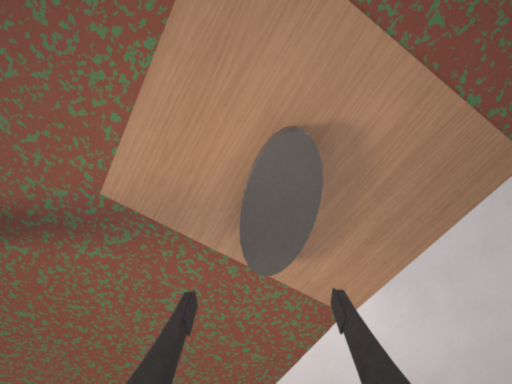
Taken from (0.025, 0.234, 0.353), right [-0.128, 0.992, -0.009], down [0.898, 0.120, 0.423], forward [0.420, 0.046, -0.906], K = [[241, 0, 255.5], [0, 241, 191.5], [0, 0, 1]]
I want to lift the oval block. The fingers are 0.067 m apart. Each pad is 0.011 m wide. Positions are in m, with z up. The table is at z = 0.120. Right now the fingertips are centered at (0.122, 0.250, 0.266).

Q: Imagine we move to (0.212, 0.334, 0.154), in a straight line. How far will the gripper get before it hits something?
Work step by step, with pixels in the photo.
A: Path of the gripper's tip: (263, 296) to (326, 279)
Height above the table: 0.146 m to 0.034 m
Nothing is in the way.
Answer: All the way
